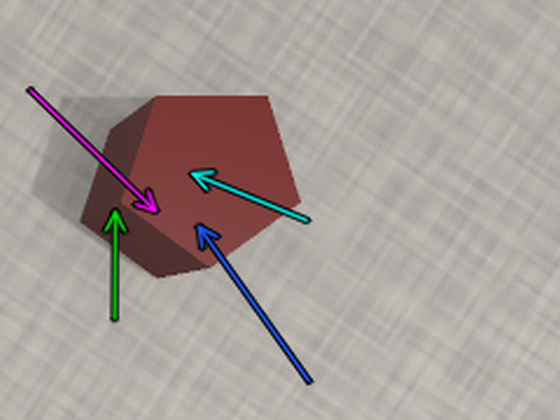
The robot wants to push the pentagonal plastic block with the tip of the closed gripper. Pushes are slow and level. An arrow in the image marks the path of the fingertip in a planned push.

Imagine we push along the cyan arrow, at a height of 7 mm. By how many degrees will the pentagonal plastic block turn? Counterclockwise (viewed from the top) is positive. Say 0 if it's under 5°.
8
